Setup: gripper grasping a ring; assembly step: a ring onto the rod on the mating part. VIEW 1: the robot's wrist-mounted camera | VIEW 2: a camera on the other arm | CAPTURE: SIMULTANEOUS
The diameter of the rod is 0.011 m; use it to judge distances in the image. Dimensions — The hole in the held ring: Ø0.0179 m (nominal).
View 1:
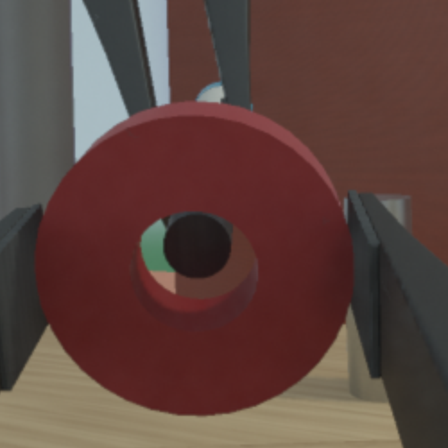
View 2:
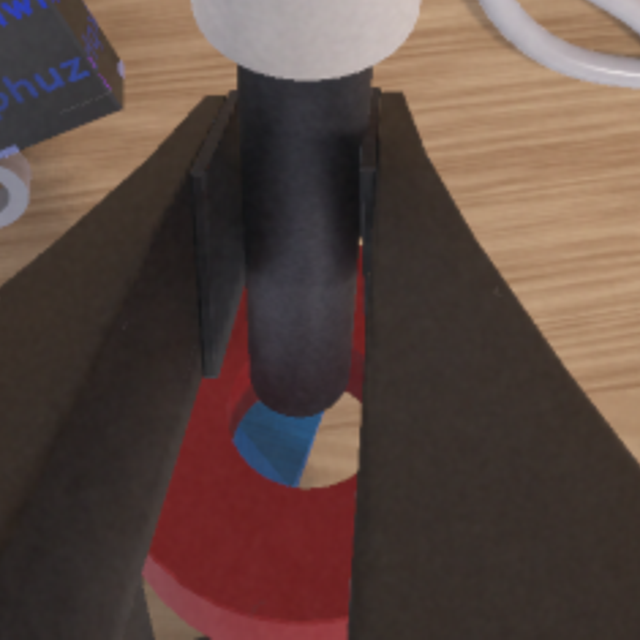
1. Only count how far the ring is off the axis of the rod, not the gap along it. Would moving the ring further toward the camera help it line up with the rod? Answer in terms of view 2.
No
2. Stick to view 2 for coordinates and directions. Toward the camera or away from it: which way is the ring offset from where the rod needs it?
Toward
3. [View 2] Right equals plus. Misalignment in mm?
1.1 mm
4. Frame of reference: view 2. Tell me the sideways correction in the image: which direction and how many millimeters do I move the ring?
Left, 1.1 mm
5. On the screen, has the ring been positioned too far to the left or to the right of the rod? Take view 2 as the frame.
It has been positioned too far to the right.
